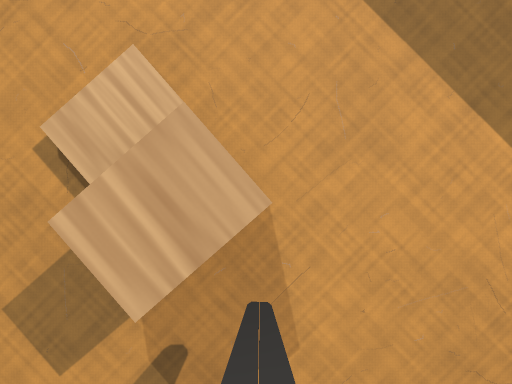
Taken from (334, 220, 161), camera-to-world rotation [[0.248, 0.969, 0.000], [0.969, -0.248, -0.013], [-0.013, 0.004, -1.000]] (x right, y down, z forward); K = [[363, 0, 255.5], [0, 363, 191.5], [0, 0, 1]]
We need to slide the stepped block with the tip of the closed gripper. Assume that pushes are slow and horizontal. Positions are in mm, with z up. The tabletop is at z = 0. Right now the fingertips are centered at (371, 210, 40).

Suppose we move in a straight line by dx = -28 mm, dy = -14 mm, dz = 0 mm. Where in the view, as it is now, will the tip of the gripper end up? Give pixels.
(197, 236)

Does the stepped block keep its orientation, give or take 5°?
Yes.
